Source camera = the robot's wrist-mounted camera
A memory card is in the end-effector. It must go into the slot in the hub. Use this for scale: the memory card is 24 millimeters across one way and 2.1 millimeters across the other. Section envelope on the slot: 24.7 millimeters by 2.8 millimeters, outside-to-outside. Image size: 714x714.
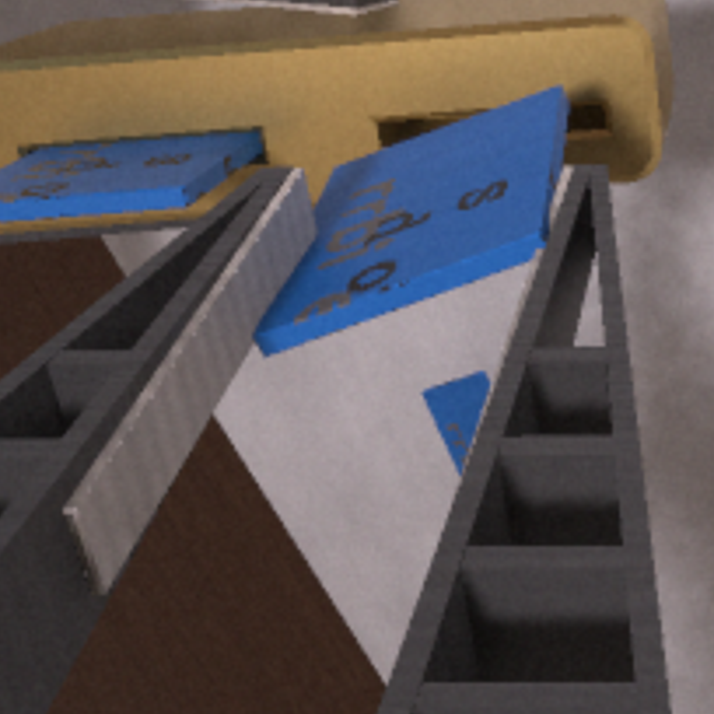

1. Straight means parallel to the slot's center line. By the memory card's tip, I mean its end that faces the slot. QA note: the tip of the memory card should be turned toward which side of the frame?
Right
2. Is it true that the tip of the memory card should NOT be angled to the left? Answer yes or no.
yes
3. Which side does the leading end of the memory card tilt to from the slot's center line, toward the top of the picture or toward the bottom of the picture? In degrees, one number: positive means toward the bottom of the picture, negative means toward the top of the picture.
-9
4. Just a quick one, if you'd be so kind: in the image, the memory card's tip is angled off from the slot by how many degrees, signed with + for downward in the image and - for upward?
-9°
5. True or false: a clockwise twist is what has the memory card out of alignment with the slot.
False
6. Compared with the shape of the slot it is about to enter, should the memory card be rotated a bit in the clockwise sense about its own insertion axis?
Yes
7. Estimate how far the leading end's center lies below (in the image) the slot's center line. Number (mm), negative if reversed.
-2
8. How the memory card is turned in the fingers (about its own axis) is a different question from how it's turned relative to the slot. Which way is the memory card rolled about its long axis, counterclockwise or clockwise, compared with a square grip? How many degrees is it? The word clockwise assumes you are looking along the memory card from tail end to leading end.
18 degrees counterclockwise
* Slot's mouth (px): [490, 127]
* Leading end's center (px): [452, 133]
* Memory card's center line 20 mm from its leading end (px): [423, 225]
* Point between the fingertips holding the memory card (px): [439, 200]
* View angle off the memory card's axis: 24 degrees
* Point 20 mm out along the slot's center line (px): [453, 177]
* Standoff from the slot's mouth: 12 mm
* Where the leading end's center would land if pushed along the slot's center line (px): [475, 106]
